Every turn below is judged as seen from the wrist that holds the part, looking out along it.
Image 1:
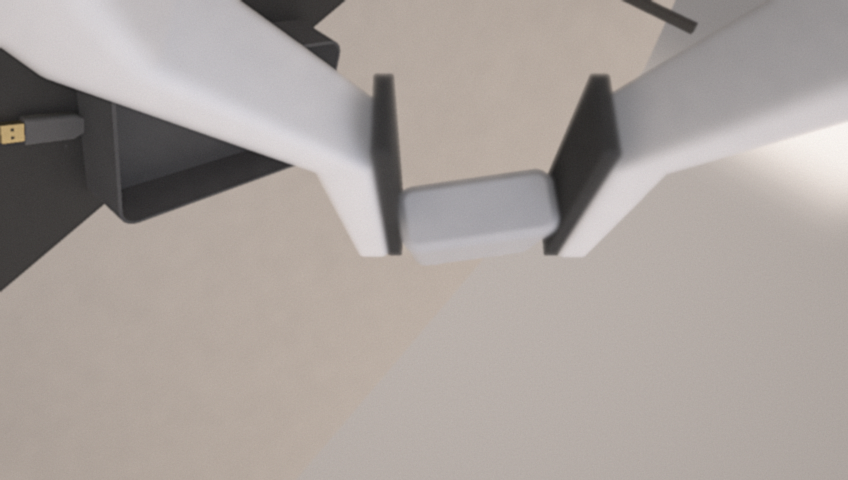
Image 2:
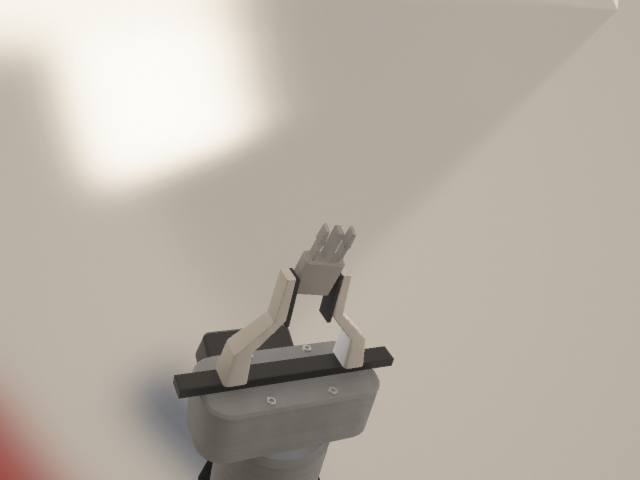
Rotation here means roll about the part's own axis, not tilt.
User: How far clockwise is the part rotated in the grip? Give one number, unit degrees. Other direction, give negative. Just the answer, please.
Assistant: -8
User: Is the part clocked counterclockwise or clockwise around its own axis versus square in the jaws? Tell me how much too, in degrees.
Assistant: Counterclockwise, 8°
